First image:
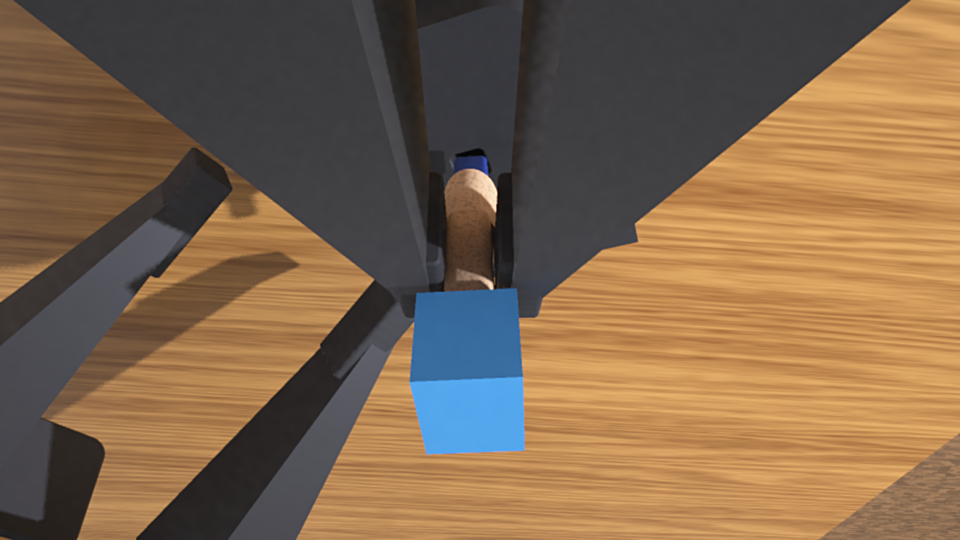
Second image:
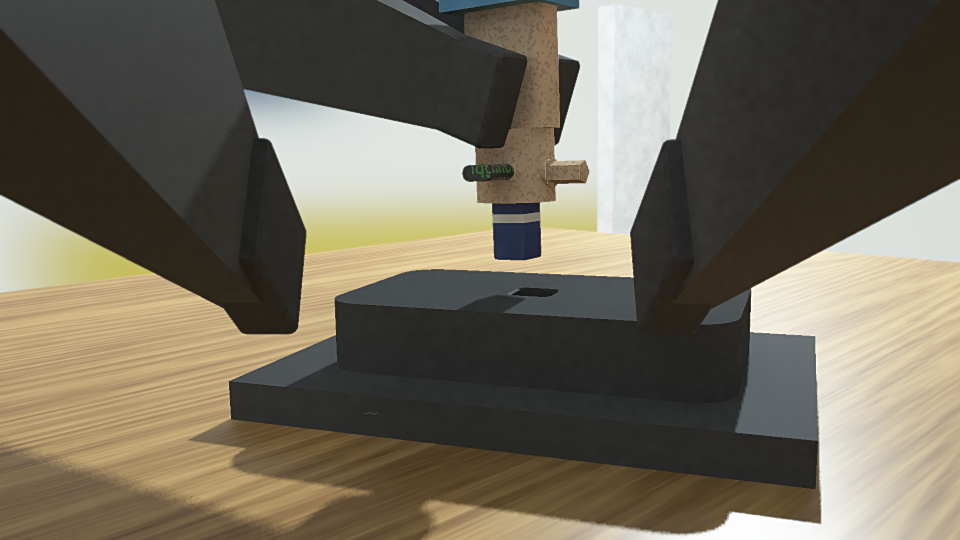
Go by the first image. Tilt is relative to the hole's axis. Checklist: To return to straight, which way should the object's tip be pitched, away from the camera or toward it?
The tip should be pitched 2° toward the camera.

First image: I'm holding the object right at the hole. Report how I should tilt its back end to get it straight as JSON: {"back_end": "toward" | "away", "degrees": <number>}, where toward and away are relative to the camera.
{"back_end": "away", "degrees": 2}

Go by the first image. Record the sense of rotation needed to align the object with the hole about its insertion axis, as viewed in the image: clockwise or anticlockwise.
anticlockwise

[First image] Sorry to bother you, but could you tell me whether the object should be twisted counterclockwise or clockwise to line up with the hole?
Counterclockwise

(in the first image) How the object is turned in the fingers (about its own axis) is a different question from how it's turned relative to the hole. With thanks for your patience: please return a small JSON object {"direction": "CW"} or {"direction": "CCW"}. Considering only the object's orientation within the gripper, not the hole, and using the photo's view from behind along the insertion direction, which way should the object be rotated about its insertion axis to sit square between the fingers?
{"direction": "CW"}

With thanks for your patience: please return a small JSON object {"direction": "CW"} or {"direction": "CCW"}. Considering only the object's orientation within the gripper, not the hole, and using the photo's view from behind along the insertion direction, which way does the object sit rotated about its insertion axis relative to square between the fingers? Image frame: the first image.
{"direction": "CCW"}

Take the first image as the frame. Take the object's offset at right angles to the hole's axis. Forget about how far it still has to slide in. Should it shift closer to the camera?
No

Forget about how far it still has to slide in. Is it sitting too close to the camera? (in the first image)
Yes
